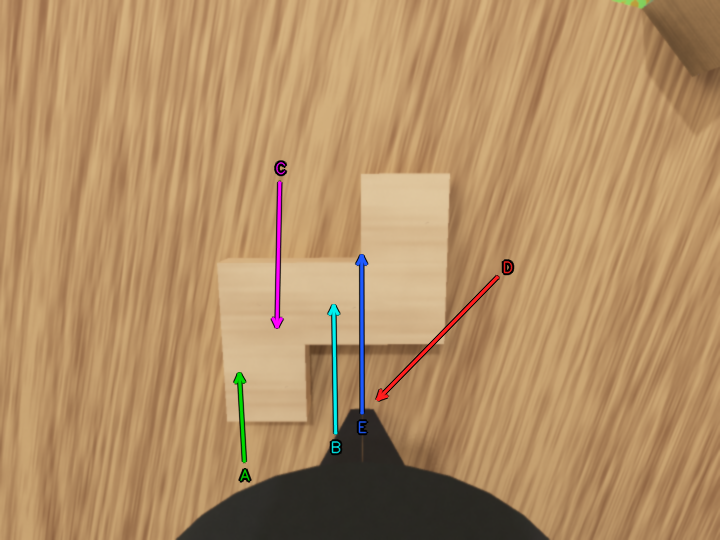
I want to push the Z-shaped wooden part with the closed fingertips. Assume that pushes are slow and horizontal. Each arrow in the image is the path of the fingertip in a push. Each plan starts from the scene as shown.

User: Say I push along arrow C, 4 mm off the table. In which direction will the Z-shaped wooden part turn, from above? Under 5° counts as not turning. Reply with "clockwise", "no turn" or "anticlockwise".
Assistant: anticlockwise

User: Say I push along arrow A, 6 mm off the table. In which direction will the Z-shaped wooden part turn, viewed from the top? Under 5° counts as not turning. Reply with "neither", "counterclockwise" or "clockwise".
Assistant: clockwise

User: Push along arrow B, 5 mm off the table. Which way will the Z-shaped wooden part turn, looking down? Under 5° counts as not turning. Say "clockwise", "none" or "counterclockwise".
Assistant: none
